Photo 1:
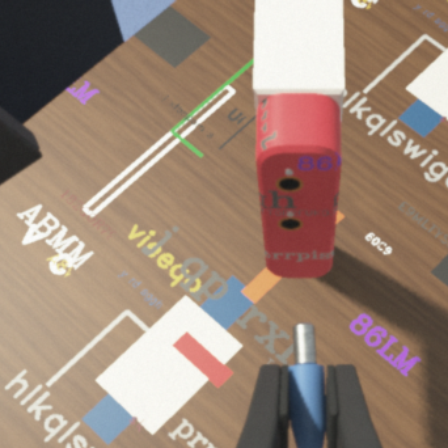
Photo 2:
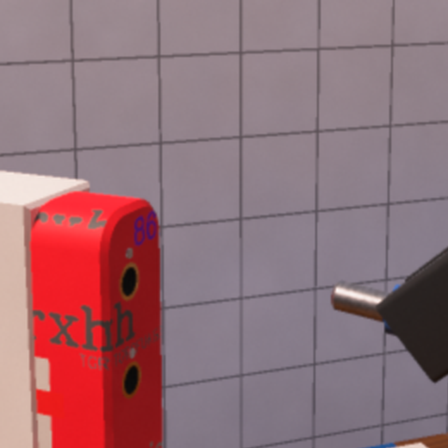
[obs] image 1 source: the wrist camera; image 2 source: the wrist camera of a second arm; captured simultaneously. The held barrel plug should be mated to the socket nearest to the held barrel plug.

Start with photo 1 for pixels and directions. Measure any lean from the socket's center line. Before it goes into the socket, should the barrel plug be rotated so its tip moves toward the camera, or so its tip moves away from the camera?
It should be rotated so its tip moves away from the camera.

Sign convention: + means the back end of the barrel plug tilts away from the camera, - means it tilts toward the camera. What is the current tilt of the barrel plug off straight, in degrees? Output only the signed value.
+8

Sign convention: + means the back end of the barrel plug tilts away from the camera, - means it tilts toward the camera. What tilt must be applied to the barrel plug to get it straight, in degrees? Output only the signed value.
-8

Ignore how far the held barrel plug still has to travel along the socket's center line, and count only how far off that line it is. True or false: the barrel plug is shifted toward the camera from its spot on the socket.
True

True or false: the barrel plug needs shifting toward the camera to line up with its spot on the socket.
False

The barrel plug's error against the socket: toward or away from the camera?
Toward

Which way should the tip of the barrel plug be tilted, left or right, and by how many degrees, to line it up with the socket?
Right, 3 degrees

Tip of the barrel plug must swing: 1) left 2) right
2

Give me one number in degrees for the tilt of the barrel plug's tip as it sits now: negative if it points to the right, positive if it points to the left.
+3°

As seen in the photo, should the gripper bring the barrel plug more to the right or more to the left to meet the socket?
It should bring it more to the left.

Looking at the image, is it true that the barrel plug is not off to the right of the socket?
No

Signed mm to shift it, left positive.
4 mm
